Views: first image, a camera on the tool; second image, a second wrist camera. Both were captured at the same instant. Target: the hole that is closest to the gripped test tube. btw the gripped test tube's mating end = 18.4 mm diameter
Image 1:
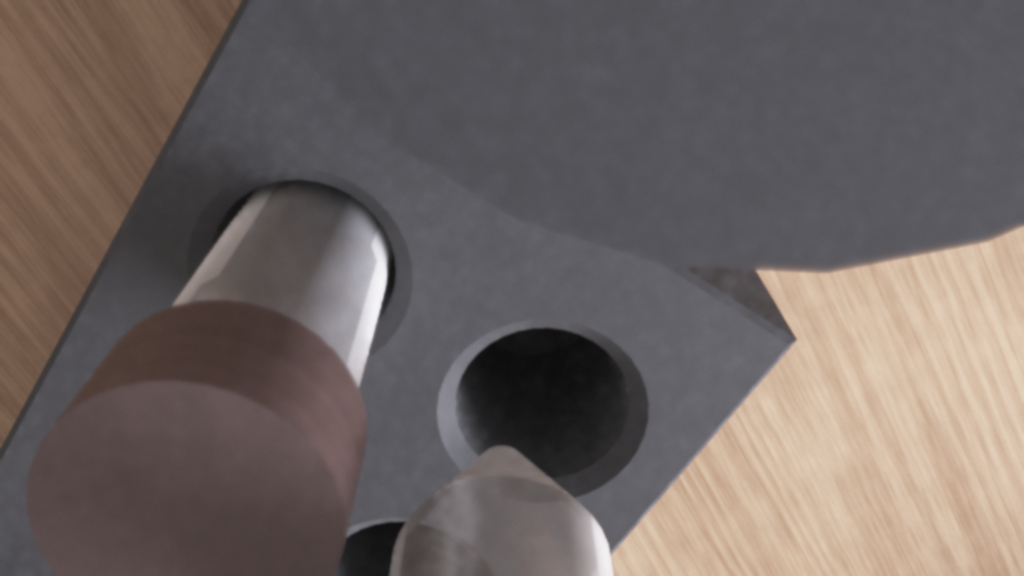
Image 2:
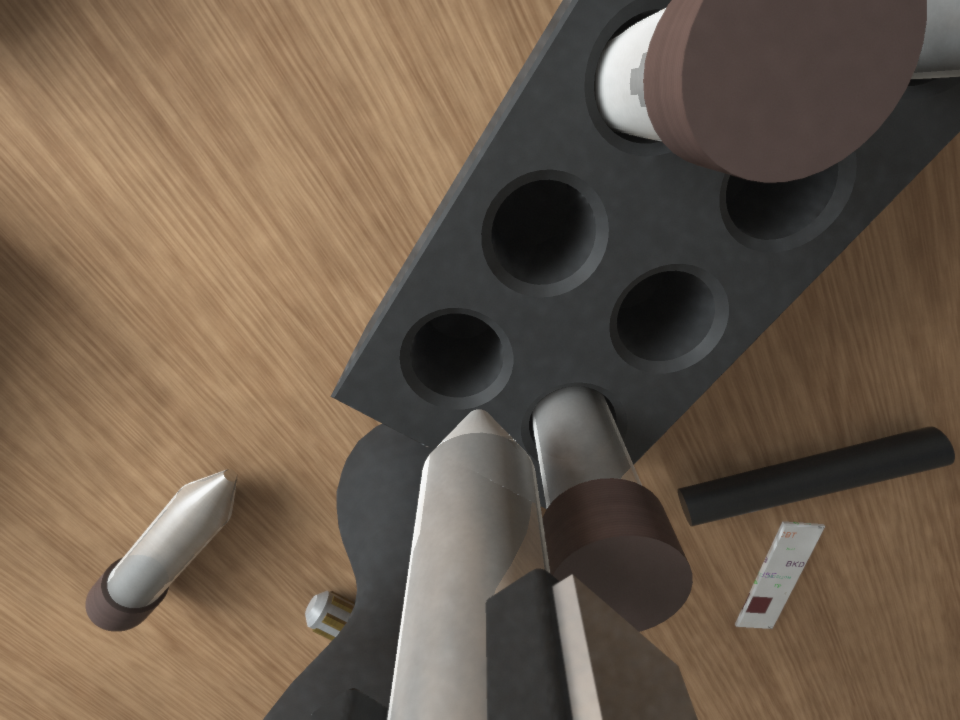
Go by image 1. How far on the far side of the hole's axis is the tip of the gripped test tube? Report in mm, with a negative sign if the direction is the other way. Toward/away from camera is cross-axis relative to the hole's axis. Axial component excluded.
-4
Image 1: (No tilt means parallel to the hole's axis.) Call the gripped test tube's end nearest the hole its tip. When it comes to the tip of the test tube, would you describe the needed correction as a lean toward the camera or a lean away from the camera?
Toward
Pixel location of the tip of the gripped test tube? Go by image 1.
(501, 466)
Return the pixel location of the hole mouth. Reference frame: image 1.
(542, 414)
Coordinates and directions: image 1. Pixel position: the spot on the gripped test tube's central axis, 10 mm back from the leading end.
(501, 524)
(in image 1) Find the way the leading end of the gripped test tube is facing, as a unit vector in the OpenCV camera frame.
[0.00, -0.37, 0.93]
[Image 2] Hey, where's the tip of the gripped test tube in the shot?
(478, 419)
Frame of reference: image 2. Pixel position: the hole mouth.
(456, 361)
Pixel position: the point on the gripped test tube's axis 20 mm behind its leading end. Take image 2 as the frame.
(478, 493)
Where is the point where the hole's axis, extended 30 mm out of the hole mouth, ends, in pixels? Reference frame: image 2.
(449, 443)
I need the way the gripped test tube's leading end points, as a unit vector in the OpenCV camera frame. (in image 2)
[0.00, -0.48, 0.88]
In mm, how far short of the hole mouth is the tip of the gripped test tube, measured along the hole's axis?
17 mm
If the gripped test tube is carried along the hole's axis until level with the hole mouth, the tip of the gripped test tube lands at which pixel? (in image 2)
(478, 377)
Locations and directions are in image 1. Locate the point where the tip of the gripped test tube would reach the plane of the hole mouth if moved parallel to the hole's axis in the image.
(501, 384)
